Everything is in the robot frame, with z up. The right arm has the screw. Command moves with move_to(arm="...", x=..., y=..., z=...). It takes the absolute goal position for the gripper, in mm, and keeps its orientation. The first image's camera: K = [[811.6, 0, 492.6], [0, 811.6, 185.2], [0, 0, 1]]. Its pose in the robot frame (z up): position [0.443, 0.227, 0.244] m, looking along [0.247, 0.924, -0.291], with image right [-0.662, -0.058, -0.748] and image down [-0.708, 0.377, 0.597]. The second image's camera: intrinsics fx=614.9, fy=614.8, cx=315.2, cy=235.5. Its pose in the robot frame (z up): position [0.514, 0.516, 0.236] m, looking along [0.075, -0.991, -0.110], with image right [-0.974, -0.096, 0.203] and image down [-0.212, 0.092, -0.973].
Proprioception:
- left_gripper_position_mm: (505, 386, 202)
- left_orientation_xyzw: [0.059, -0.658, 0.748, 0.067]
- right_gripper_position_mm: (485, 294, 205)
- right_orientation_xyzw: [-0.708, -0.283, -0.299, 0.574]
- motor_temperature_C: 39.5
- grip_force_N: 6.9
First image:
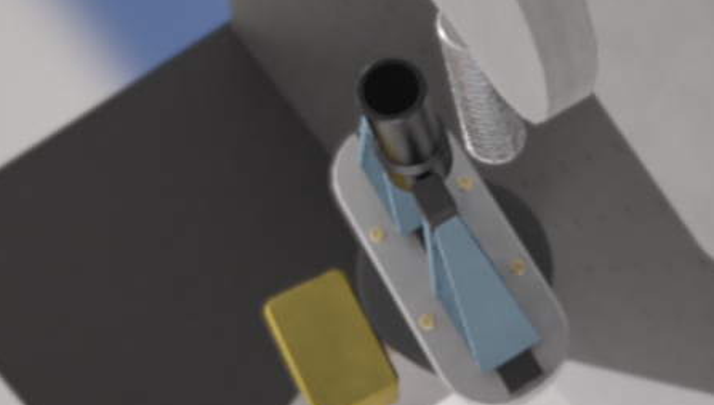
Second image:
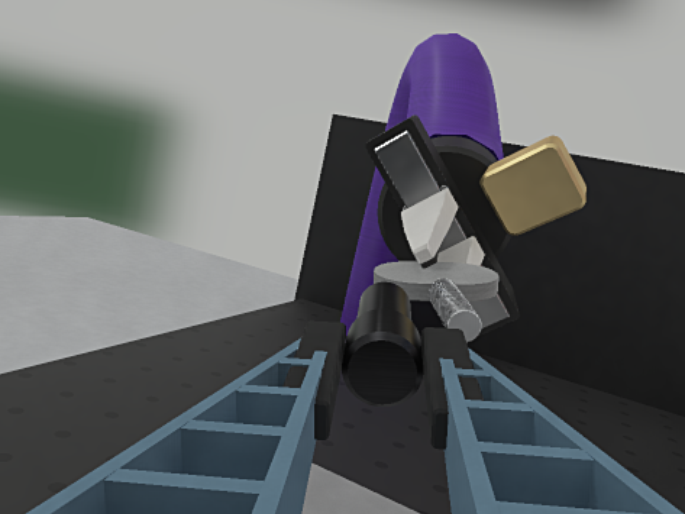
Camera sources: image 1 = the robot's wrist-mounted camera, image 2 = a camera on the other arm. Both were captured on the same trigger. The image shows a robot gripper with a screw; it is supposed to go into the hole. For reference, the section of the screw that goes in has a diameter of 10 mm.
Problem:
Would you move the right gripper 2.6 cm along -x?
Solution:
move_to(arm="right", x=459, y=294, z=205)
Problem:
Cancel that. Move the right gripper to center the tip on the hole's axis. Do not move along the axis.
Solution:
move_to(arm="right", x=509, y=295, z=210)
